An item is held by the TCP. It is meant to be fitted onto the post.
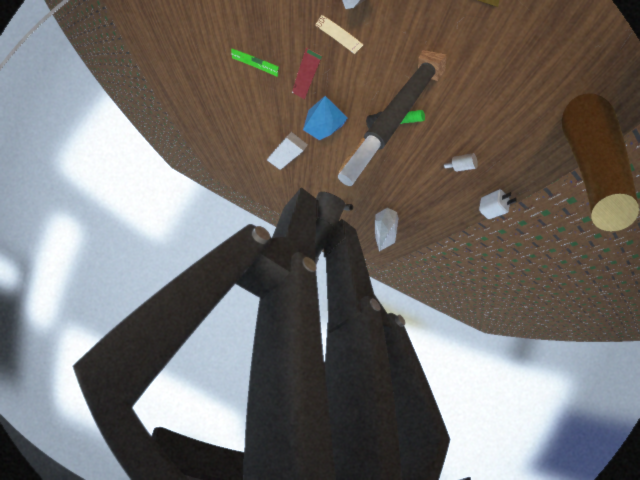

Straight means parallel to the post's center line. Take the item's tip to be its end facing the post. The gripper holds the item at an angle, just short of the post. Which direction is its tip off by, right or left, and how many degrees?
Left, 11 degrees
